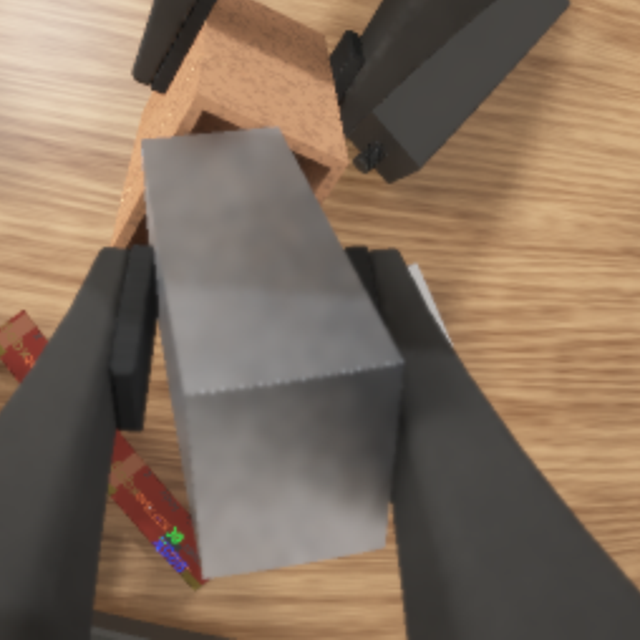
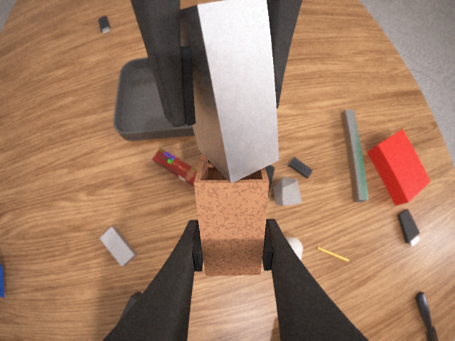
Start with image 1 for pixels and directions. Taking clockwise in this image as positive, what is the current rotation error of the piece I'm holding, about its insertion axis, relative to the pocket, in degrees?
-29°
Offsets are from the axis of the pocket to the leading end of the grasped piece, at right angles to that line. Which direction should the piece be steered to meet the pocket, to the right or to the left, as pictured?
It should be steered to the right.
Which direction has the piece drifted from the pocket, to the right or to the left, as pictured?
It has drifted to the left.
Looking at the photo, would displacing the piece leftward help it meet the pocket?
No
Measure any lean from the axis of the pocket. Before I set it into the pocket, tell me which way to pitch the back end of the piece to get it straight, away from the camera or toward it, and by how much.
Away from the camera by 5°
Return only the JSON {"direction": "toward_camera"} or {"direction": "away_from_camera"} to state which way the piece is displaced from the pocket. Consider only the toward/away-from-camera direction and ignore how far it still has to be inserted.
{"direction": "toward_camera"}
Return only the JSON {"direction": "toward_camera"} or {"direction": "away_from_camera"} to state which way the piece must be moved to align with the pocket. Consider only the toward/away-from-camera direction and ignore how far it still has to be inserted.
{"direction": "away_from_camera"}
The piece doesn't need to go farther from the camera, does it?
Yes, it does.
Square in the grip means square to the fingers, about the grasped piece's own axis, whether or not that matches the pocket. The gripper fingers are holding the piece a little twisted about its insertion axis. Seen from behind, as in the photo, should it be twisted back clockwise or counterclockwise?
Clockwise
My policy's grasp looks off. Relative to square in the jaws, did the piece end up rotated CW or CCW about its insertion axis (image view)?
CCW
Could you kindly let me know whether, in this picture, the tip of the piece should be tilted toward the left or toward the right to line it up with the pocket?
The tip should be tilted toward the right.
